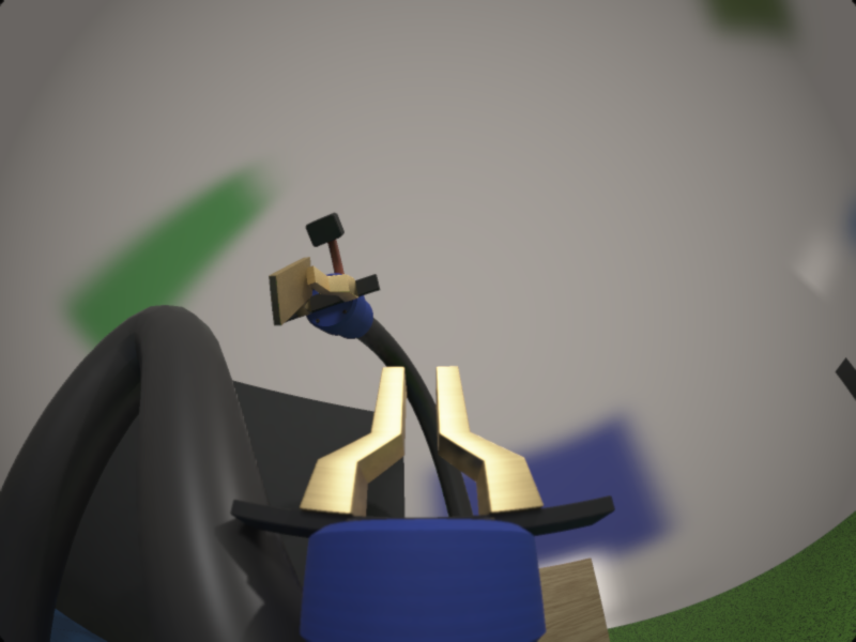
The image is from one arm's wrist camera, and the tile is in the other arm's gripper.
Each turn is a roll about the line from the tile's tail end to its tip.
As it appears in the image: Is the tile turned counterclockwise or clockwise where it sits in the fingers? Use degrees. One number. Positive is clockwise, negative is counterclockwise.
19

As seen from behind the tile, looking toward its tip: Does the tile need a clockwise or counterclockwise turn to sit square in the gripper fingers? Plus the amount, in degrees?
clockwise, 19°

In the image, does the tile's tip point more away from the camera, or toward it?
toward

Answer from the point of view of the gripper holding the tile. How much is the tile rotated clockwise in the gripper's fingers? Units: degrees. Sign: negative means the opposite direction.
-19
